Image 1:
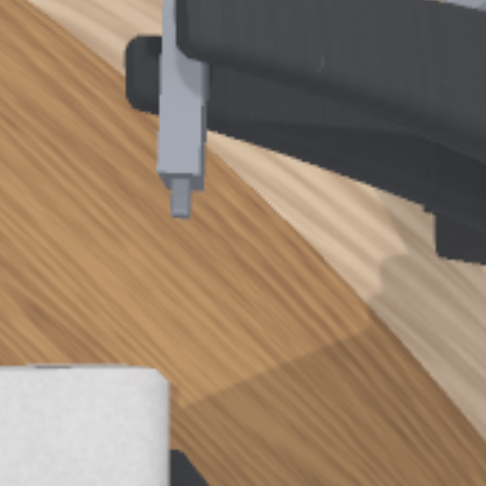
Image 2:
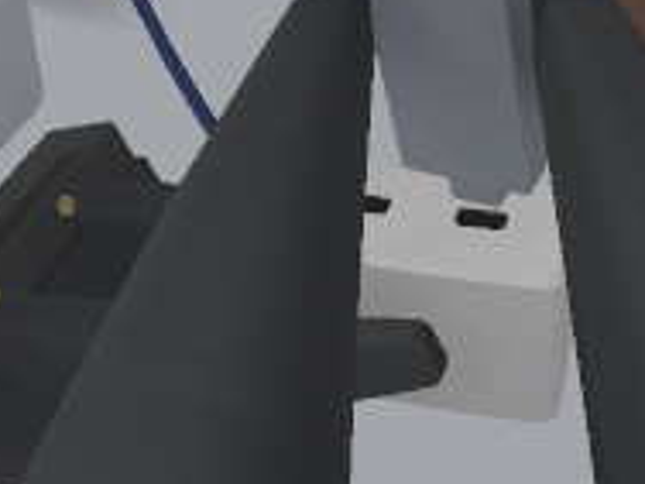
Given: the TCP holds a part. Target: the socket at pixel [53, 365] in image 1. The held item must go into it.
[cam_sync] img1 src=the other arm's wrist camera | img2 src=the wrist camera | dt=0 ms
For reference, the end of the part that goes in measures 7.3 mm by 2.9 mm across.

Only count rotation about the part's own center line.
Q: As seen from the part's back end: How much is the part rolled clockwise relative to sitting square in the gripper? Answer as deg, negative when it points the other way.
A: 27

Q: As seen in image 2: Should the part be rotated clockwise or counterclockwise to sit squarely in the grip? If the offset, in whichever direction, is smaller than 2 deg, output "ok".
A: Counterclockwise
